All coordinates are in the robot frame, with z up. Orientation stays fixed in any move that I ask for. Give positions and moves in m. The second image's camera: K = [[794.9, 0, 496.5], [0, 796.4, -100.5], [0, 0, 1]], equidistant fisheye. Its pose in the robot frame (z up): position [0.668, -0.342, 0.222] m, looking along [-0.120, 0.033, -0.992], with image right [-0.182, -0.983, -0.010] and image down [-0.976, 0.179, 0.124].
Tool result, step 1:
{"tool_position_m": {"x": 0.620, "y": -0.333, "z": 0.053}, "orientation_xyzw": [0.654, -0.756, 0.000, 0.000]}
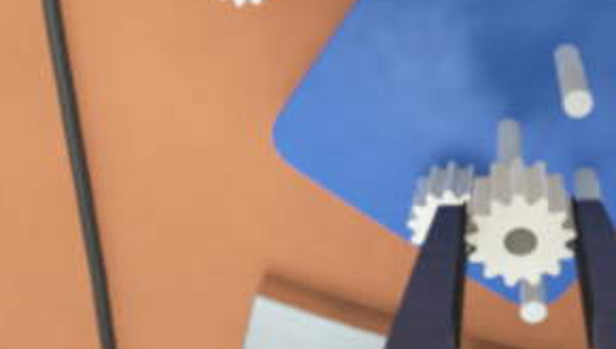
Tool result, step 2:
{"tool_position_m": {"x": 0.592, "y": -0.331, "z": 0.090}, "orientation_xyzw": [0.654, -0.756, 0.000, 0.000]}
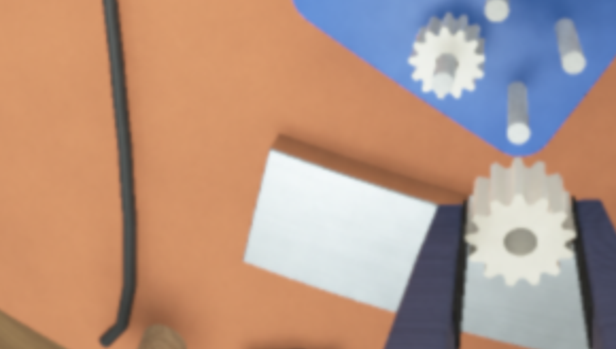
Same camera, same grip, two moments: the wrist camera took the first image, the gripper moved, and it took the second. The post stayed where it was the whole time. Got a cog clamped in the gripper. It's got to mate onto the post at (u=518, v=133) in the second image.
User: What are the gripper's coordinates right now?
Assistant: {"x": 0.592, "y": -0.331, "z": 0.090}
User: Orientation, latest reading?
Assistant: [0.654, -0.756, 0.000, 0.000]
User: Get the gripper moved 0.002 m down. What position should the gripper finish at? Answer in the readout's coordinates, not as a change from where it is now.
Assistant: {"x": 0.592, "y": -0.331, "z": 0.088}
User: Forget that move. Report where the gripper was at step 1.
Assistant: {"x": 0.620, "y": -0.333, "z": 0.053}
